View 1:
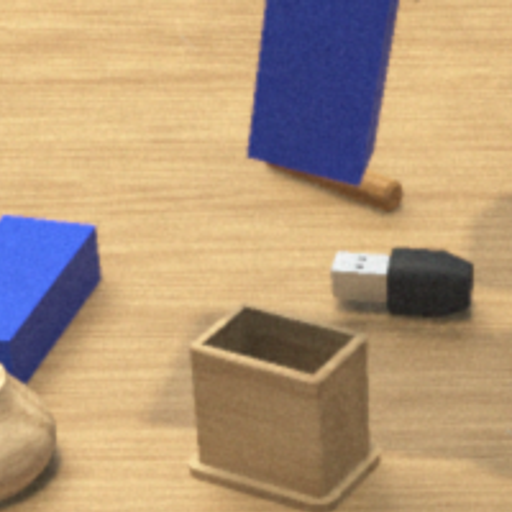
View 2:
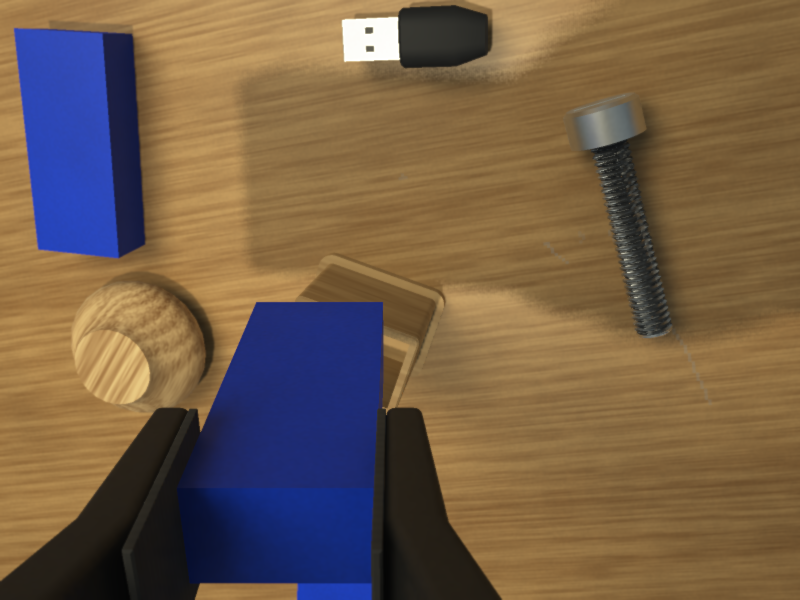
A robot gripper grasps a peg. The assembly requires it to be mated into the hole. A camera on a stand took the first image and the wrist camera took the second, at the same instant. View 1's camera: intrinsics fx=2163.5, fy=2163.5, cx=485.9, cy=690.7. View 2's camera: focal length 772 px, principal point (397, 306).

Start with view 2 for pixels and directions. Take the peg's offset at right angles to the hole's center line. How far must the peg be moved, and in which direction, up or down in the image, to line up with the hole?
16.2 mm down
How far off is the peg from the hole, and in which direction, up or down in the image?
16.2 mm up
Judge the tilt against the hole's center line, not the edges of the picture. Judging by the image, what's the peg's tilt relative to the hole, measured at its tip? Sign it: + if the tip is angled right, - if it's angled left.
-10°
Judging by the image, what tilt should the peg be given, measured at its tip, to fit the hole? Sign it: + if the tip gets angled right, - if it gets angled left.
10°
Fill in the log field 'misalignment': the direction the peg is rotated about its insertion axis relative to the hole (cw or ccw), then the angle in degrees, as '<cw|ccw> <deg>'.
ccw 17
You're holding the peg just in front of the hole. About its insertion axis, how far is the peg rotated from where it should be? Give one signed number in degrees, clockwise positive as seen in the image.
-17°
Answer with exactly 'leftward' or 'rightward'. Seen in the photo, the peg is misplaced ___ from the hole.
rightward
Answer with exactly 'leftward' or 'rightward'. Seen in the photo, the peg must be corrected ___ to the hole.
leftward
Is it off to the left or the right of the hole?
right
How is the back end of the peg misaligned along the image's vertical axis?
Tilted down
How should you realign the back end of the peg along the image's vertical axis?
Tilt it up
